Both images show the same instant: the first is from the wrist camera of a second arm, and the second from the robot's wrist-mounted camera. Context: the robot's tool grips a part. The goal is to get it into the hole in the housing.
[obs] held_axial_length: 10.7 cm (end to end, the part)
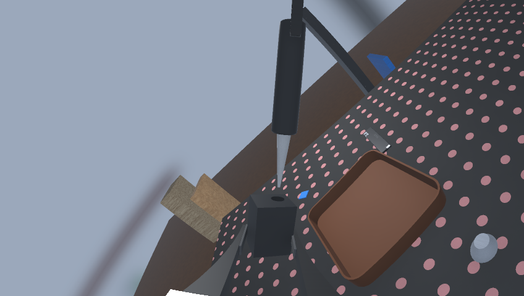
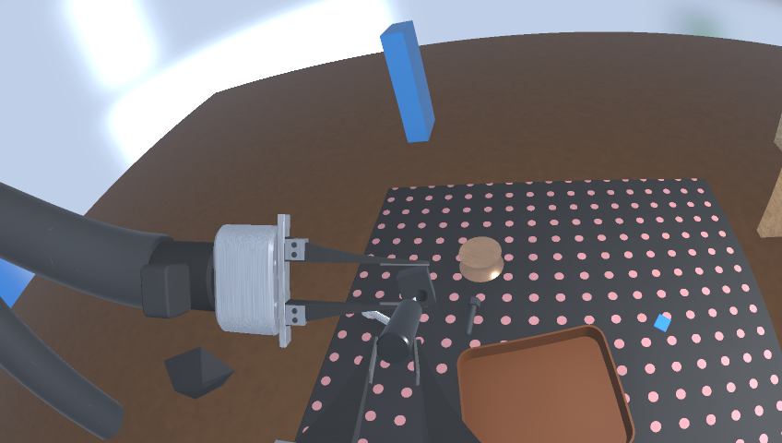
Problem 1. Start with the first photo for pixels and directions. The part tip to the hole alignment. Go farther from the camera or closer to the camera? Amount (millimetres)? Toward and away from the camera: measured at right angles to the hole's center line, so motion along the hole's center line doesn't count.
farther, 4.9 mm

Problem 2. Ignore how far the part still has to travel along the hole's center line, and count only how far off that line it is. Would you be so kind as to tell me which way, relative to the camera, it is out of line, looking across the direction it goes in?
Toward the camera

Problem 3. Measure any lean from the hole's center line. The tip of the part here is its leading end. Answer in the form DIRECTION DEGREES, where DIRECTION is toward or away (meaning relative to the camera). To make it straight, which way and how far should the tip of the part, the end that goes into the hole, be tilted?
toward 4
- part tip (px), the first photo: (278, 186)
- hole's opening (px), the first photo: (277, 198)
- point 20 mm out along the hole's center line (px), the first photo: (280, 171)
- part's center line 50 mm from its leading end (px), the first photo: (285, 111)
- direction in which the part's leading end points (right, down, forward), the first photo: [-0.08, 0.97, 0.22]
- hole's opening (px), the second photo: (421, 295)
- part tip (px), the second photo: (414, 298)
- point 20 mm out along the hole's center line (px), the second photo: (421, 302)
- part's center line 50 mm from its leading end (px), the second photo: (406, 316)
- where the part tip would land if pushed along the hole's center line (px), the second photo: (415, 295)
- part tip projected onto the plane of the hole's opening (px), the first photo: (277, 201)
